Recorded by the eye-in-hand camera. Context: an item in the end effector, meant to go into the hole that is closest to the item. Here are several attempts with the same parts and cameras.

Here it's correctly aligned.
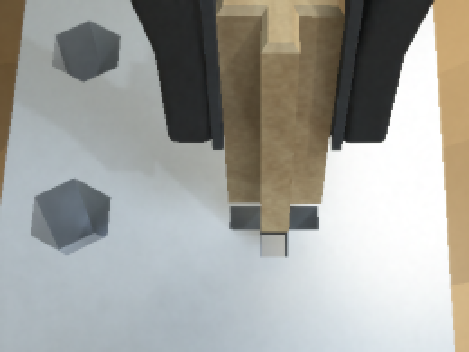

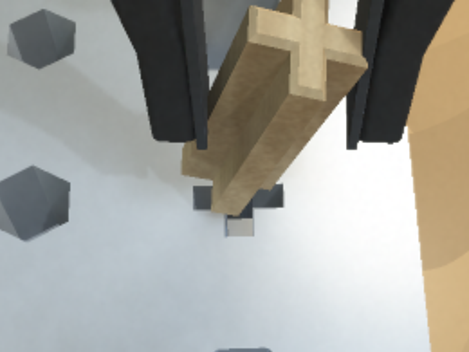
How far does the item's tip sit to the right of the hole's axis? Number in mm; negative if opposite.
-1.9
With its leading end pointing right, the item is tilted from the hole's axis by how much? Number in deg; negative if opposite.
-16
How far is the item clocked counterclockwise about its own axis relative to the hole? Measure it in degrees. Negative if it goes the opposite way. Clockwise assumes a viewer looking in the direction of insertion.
-3
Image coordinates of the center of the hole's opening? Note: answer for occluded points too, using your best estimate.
(238, 196)
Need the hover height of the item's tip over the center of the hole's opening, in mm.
4.6

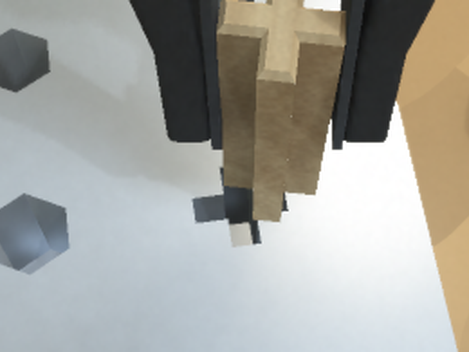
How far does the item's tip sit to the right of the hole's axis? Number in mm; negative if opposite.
+5.4
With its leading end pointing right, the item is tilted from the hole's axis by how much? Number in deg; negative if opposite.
-1
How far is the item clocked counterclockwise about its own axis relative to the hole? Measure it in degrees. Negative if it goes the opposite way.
-15
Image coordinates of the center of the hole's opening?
(240, 204)
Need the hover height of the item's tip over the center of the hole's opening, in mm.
1.2
